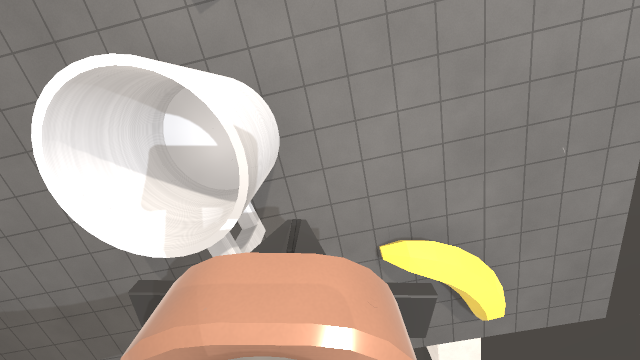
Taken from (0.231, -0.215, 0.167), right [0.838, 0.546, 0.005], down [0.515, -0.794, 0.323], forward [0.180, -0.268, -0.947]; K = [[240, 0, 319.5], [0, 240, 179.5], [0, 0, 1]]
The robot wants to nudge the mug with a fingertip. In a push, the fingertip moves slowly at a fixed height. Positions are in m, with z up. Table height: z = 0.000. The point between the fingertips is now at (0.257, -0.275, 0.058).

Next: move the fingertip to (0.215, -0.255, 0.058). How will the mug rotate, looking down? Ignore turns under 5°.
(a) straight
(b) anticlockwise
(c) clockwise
b

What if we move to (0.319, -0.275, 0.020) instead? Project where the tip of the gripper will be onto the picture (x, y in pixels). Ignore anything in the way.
(375, 244)

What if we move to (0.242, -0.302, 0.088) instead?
(225, 298)
